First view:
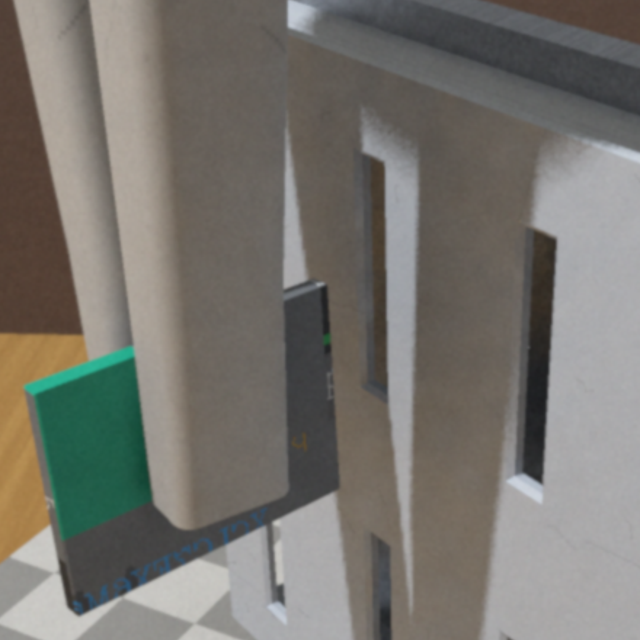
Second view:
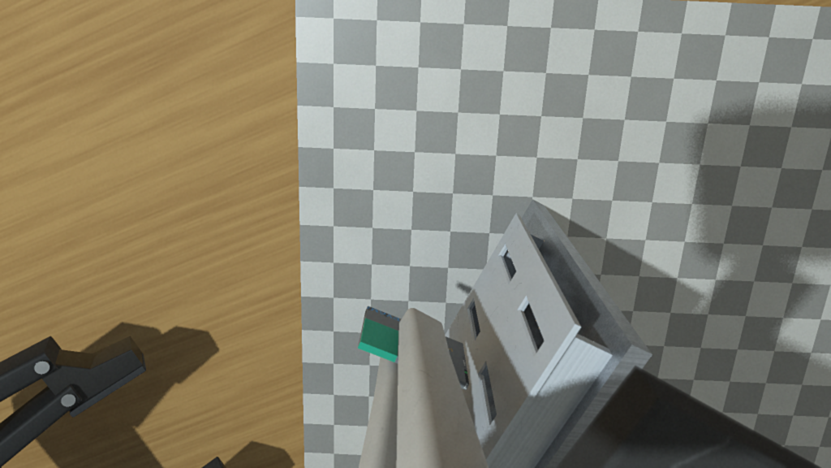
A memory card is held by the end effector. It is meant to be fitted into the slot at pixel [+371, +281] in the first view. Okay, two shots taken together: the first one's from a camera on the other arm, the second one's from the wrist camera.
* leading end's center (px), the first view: (328, 387)
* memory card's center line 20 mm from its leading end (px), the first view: (164, 458)
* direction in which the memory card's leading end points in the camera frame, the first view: [0.75, -0.35, 0.56]
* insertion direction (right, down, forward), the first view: [0.79, -0.32, 0.52]
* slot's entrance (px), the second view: (486, 392)
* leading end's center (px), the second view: (464, 365)
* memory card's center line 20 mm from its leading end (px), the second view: (401, 340)
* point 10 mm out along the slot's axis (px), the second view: (454, 378)
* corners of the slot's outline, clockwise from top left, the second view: (485, 363), (495, 415), (488, 426), (479, 373)
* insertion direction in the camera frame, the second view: [0.89, 0.43, 0.13]
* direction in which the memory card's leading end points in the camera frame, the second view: [0.92, 0.38, 0.11]
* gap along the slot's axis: 6 mm
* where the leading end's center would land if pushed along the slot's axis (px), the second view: (482, 373)
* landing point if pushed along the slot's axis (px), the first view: (374, 369)
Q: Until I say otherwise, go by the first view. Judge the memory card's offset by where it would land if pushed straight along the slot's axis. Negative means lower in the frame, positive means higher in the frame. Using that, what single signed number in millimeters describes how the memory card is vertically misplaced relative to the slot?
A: -9 mm
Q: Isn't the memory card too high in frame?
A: No
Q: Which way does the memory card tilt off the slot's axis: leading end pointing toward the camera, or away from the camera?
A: away
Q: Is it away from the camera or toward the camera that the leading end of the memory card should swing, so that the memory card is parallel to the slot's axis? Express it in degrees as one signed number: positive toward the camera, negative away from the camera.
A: 3
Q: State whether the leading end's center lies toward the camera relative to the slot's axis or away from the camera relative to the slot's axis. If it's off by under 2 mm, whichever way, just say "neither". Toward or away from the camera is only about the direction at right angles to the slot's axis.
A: away
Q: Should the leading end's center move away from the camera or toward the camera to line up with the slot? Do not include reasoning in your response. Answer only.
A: toward
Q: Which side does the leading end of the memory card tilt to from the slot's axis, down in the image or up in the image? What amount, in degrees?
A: 2 degrees up
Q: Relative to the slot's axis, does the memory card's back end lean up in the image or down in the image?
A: down
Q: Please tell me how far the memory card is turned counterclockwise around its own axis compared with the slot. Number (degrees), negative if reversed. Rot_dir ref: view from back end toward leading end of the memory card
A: 2
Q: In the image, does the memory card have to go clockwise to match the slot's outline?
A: Yes.
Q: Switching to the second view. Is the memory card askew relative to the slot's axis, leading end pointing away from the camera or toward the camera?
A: toward
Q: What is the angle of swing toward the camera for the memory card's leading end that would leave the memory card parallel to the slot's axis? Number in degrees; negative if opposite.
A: -2
